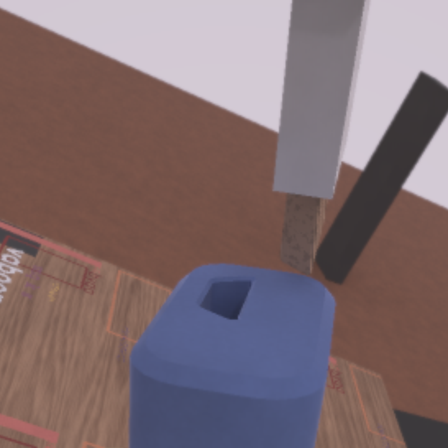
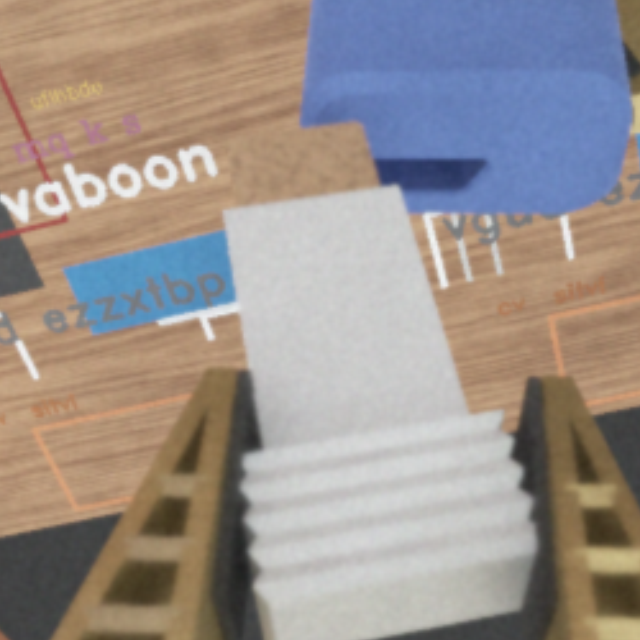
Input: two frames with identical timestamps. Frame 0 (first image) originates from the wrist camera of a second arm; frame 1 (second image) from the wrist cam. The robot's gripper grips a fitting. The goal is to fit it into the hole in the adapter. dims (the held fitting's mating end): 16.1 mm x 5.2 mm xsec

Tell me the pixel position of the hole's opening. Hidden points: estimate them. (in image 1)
(226, 293)

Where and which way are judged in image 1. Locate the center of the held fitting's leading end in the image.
(300, 246)

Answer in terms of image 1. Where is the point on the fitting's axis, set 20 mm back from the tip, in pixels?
(319, 111)

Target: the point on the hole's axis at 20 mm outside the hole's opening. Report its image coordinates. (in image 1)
(239, 139)

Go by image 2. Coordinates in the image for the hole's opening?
(420, 177)

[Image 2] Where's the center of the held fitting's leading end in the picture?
(294, 145)

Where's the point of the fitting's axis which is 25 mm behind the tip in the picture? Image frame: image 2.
(332, 306)

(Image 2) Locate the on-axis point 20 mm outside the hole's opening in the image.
(420, 301)

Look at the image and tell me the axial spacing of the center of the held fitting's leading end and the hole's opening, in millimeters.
4

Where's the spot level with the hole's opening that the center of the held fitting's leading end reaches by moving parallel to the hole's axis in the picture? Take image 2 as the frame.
(296, 124)

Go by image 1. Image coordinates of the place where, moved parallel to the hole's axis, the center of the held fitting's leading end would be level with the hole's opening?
(297, 269)

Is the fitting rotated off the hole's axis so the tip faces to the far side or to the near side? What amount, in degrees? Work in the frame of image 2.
1° to the far side

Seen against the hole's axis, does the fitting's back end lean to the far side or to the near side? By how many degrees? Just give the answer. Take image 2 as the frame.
1° to the near side

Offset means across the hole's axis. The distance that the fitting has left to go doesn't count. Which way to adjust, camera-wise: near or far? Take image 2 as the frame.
Far.

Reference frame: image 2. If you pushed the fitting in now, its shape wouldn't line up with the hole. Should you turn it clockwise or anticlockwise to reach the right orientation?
Turn it anticlockwise.

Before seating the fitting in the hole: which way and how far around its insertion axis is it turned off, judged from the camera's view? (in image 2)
clockwise 2°

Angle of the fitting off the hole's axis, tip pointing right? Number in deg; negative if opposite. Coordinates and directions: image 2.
-13

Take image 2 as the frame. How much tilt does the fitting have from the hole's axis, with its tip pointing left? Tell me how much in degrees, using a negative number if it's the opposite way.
13

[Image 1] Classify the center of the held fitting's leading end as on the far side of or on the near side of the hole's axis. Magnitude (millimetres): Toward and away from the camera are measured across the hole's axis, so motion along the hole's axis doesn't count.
14 mm to the far side

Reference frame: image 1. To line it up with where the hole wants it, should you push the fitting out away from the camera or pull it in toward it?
Pull in
